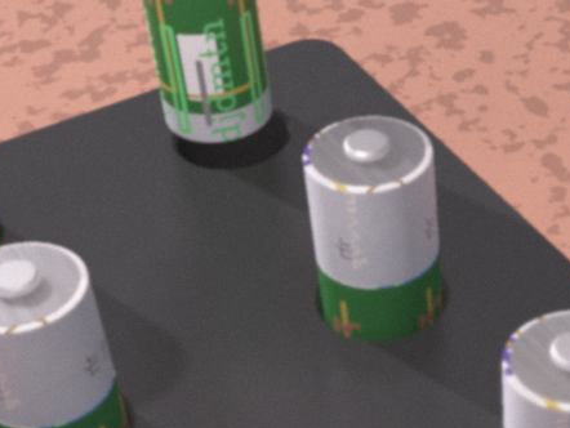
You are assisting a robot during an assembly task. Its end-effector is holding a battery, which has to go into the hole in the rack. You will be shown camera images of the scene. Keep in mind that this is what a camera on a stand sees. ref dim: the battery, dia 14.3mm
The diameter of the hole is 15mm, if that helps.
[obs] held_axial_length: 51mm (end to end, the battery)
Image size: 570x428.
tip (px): (219, 114)
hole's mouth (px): (232, 134)
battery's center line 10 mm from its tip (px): (208, 48)
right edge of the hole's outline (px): (287, 126)
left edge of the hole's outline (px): (176, 142)
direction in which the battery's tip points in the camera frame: [0.02, 0.69, 0.72]
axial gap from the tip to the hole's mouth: 2 mm
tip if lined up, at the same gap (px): (230, 123)
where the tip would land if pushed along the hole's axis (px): (221, 124)
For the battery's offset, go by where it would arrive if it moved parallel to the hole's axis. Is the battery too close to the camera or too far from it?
Too far
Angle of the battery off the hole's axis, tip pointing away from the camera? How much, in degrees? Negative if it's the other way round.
-1
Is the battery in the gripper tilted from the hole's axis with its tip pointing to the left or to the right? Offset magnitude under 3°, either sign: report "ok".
ok
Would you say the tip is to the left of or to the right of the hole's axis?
left
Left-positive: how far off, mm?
1 mm
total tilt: 1°
